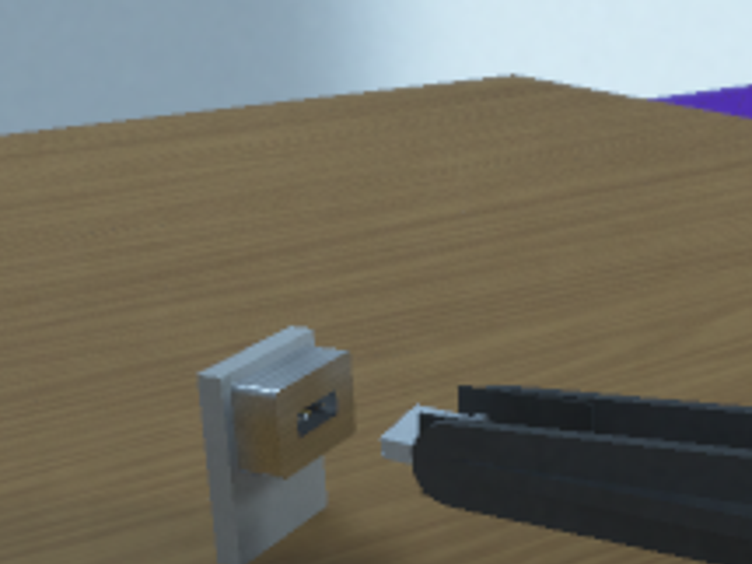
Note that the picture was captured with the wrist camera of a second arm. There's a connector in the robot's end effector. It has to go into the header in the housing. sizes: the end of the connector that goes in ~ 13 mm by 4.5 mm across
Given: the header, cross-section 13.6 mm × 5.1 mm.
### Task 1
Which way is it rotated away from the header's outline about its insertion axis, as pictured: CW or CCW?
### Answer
CCW

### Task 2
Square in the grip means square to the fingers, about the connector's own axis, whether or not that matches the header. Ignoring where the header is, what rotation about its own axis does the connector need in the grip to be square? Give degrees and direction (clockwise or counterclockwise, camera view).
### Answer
9° clockwise

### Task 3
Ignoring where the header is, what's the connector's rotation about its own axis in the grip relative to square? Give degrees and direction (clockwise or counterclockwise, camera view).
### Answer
9° counterclockwise

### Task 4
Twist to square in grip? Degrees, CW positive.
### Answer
+9°
